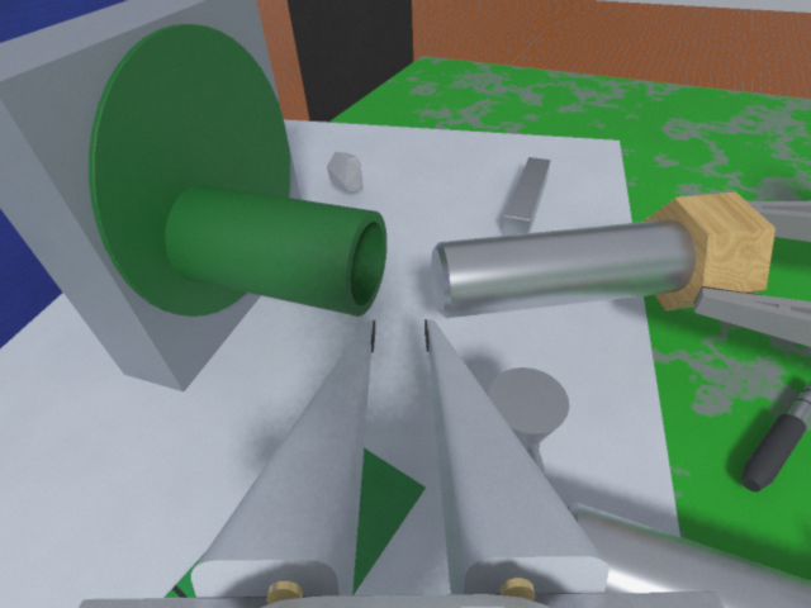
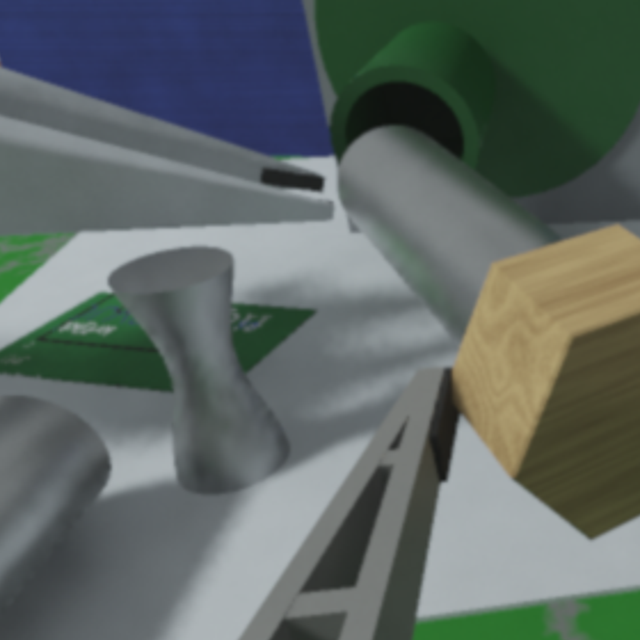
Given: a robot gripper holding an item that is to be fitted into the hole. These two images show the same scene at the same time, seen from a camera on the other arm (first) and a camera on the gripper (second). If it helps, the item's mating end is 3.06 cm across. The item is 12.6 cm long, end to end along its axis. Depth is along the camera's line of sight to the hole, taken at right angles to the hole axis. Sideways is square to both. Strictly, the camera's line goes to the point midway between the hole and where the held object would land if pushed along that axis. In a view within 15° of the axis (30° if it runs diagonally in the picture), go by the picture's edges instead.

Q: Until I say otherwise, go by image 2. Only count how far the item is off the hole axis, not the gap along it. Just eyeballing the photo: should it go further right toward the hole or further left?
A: It should go further left.
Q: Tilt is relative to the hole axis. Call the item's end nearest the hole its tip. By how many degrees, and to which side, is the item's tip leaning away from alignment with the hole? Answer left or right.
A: 24 degrees, left
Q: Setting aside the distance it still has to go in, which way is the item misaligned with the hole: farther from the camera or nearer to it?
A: Farther
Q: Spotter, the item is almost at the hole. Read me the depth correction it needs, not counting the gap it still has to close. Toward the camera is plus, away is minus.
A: +1.8 mm
